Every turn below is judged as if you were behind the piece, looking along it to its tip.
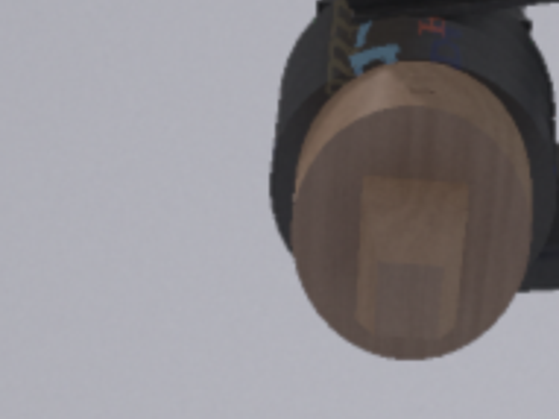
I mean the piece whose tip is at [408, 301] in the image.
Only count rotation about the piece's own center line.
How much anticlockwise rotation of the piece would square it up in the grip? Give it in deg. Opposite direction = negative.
-15.5
